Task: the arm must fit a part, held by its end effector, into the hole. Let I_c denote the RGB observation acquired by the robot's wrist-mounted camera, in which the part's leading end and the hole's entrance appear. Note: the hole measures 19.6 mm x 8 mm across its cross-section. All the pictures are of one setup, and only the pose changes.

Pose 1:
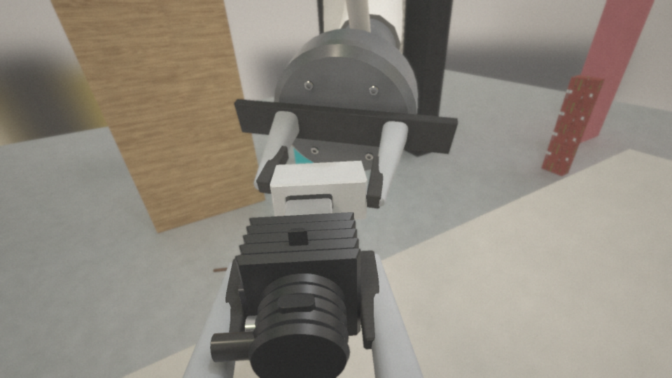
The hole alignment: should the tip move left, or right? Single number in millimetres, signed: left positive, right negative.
0
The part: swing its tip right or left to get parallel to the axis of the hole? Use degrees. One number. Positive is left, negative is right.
0
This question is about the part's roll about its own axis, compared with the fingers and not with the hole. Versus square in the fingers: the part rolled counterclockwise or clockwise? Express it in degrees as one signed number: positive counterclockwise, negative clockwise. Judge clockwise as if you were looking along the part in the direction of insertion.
0
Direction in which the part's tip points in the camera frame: [-0.04, -0.47, 0.88]

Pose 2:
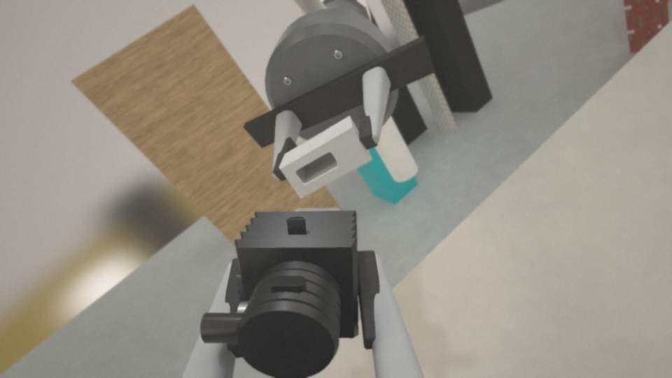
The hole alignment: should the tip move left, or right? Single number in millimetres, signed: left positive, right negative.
3
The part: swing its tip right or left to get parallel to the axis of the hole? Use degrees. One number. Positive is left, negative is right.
4
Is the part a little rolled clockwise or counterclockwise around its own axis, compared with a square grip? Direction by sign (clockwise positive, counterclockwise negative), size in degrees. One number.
0
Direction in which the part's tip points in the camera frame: [0.05, -0.34, 0.94]

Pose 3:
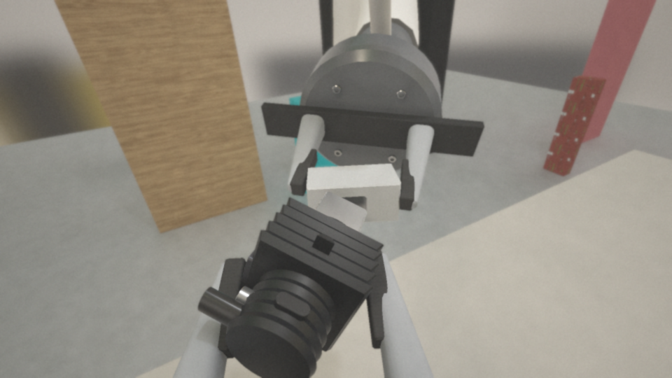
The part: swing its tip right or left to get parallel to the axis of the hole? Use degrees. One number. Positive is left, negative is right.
19
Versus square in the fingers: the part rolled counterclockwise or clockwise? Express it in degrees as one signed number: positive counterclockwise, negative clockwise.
-23
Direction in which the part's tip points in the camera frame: [0.29, -0.46, 0.84]

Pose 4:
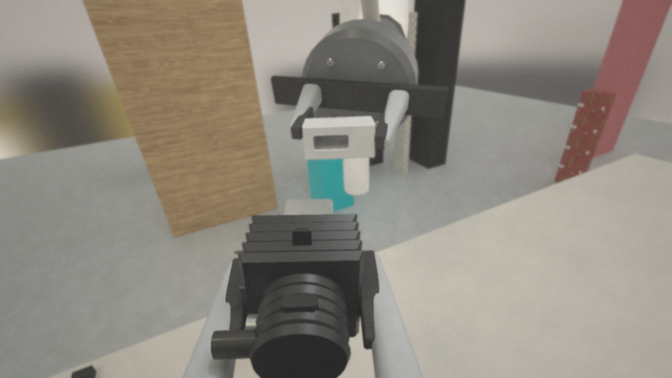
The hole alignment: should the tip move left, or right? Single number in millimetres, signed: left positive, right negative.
-7
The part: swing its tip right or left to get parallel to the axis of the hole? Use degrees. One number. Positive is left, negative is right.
-3
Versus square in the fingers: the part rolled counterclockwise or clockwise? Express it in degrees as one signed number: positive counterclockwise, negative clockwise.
-3
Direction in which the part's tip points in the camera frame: [-0.04, -0.47, 0.88]

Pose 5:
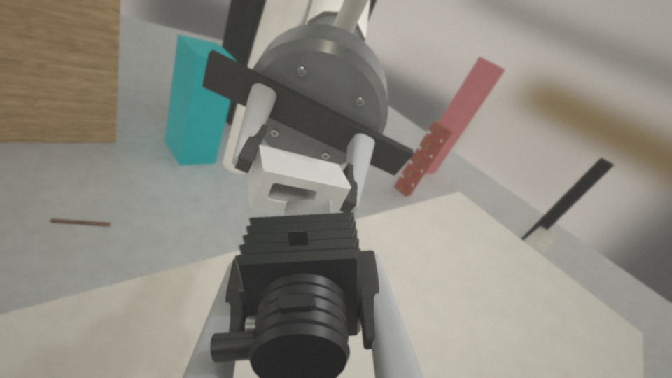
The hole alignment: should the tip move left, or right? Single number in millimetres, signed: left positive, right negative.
5
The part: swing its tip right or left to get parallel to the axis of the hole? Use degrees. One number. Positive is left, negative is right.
12
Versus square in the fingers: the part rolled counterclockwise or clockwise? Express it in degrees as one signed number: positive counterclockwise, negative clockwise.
0
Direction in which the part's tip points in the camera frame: [-0.04, -0.47, 0.88]

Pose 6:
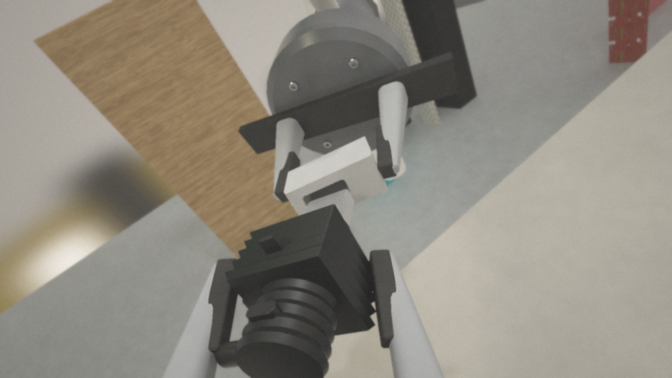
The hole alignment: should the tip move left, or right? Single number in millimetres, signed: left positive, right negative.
2
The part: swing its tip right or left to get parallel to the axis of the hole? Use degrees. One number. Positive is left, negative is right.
12
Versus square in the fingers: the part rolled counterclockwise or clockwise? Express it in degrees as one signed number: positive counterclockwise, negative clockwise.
26
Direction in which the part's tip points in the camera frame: [0.17, -0.53, 0.83]

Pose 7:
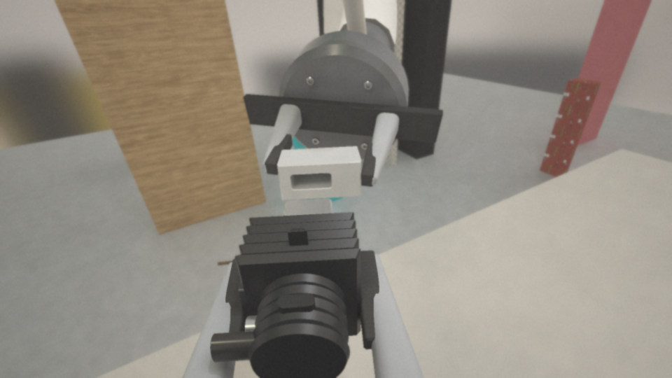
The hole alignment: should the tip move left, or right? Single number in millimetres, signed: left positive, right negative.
0
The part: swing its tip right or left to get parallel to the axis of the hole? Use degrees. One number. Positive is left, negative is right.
0
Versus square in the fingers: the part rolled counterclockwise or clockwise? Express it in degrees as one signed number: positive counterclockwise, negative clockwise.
0
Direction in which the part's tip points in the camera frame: [-0.04, -0.47, 0.88]

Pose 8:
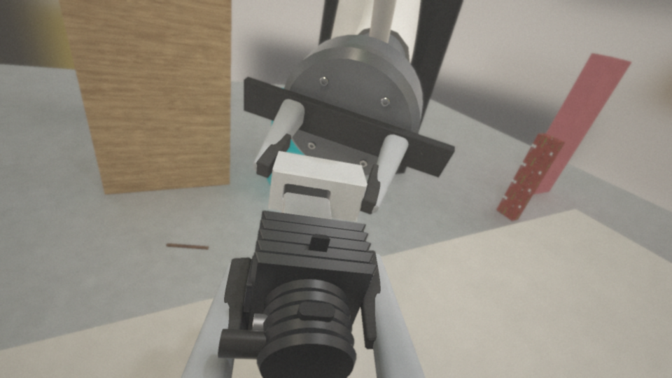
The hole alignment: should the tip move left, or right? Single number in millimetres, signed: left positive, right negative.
0
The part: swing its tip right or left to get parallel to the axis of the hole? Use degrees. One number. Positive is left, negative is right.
-3
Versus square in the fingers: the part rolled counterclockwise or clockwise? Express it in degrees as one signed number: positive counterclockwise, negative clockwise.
-15
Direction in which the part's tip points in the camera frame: [-0.09, -0.52, 0.85]
